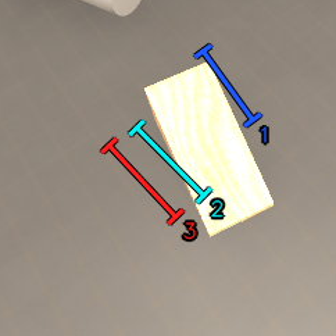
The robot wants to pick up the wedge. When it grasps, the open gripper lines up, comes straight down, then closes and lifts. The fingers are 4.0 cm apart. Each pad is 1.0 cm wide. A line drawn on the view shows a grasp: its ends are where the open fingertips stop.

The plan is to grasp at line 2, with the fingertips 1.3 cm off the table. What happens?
It slips out of the fingers as they lift.
